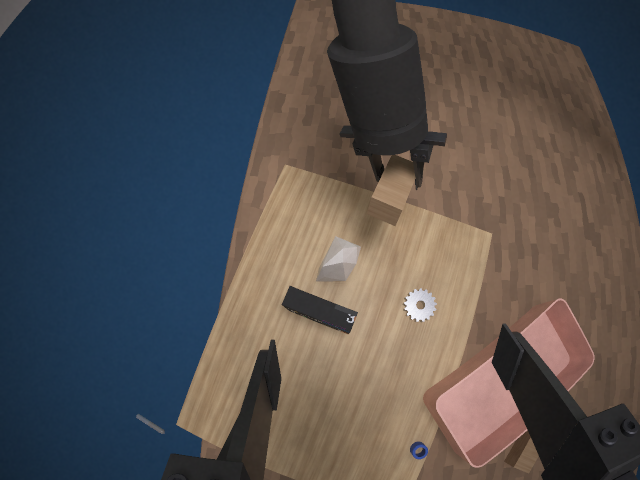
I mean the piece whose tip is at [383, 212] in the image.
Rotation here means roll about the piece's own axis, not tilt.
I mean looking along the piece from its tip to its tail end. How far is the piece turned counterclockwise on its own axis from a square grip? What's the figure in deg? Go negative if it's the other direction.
-19.7
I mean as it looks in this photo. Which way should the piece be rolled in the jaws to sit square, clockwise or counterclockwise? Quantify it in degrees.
19.7° counterclockwise
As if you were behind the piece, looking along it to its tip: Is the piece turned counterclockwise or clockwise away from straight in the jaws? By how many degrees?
19.7° counterclockwise
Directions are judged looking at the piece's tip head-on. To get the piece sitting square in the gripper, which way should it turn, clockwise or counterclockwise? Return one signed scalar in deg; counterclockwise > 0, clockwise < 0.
19.7
